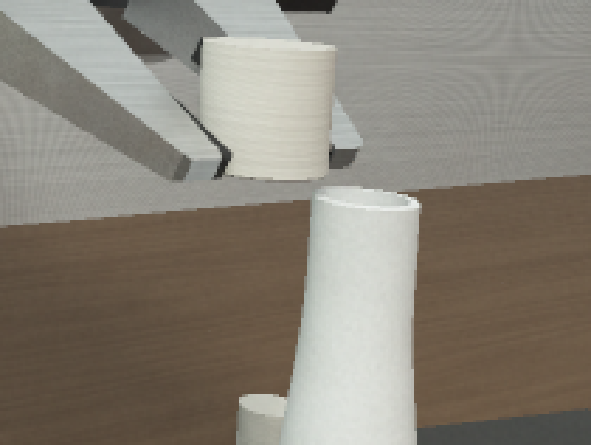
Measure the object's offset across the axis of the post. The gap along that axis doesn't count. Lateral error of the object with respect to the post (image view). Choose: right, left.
Left
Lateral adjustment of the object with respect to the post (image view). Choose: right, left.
Right
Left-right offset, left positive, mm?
13.4 mm
